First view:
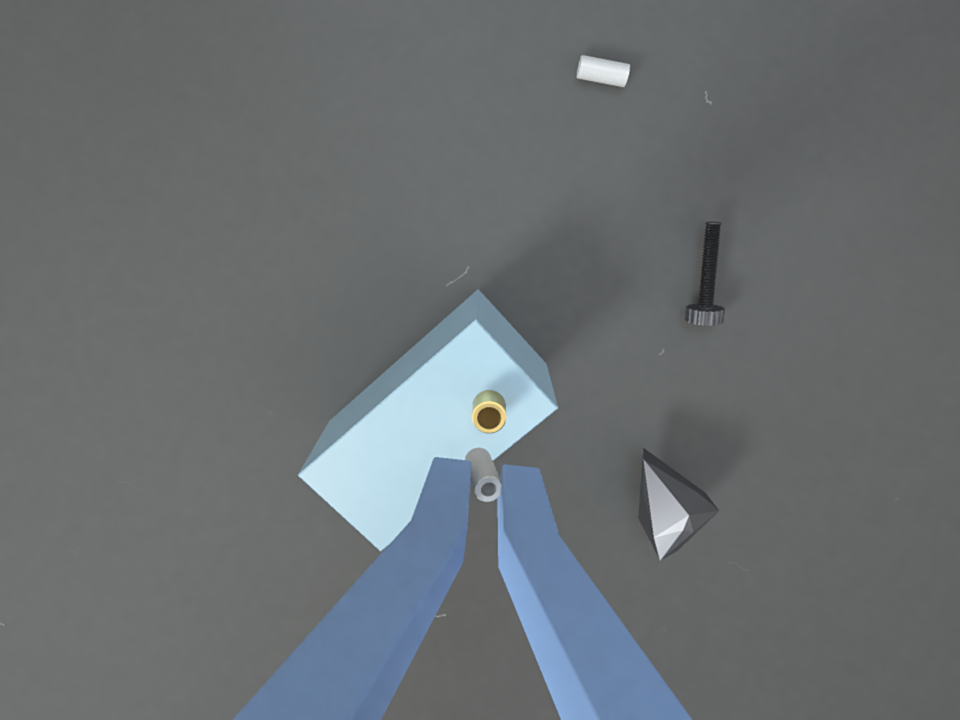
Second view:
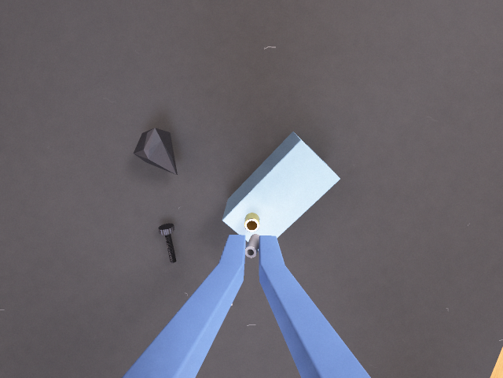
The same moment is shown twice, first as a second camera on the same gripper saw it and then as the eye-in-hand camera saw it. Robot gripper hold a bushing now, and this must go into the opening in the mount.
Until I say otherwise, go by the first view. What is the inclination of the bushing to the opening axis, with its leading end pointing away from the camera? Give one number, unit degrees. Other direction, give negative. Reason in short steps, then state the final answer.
Leading end at (477, 459)
10 mm back along its center line: (485, 479)
If it were straight, that would be at (477, 479)
The difference has a component of 0.8 px away from the camera
At about 3.95 px/mm, that's 0.8 / 3.95 = 0.2 mm
Its tail end leans asin(0.2 / 10) = 1° that way, so its leading end points toward the camera
Final answer: -1

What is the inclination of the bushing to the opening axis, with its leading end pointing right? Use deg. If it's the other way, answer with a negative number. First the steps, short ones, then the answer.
Leading end at (477, 459)
10 mm back along its center line: (485, 479)
If it were straight, that would be at (477, 479)
The difference has a component of 8.2 px right
At about 4.41 px/mm, that's 8.2 / 4.41 = 1.9 mm
Its tail end leans asin(1.9 / 10) = 11° that way, so its leading end points left
Final answer: -11

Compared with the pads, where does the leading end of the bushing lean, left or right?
Left

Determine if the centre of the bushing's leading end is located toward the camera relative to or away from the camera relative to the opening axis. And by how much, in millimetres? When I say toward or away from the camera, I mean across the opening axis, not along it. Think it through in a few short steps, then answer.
The first view: leading end at (477, 459), opening at (489, 418)
The second view: leading end at (255, 239), opening at (251, 225)
Let g be the gap along the axis, d the offset away from the first view's camera, and s the offset to the right in the first view
s ≈ -2.7 mm
In the first view it looks 9.9 mm out along the axis: 0.39 g + 0.92 d + 0.02 s = 9.9
In the second view it looks 7.2 mm out along the axis: 0.43 g - 0.9 d + 0.1 s = 7.2
Solving: g = 21.2 mm, d = 1.8 mm
Final answer: Away, 1.8 mm
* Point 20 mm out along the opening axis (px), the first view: (489, 450)
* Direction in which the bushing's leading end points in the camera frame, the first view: [-0.18, -0.32, 0.93]
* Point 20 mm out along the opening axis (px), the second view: (251, 241)
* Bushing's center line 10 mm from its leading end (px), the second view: (252, 248)
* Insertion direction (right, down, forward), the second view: [0.02, -0.31, 0.95]
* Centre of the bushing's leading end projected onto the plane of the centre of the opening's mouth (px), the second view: (256, 222)
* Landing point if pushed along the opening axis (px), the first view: (478, 424)
